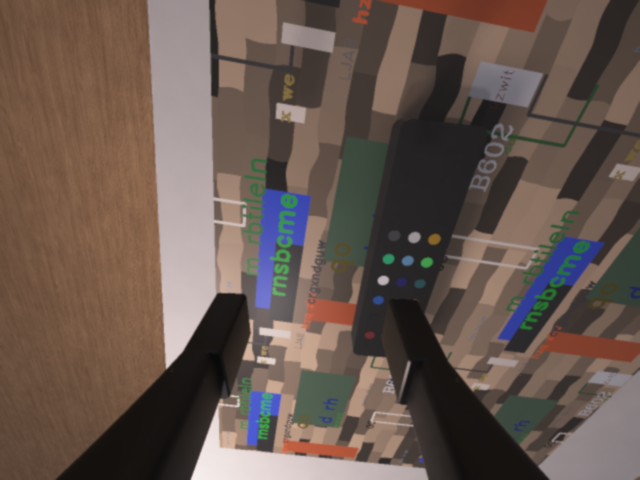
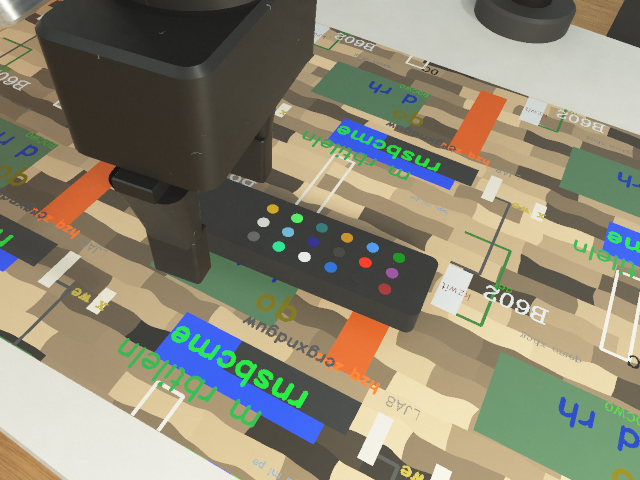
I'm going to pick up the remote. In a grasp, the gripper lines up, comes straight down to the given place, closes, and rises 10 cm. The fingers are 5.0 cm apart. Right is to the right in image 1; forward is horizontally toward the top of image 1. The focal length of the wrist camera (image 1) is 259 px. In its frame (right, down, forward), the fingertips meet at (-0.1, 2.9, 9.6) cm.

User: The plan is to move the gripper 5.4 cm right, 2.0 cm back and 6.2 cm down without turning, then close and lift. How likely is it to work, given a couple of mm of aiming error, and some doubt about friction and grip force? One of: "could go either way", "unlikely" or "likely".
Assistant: unlikely
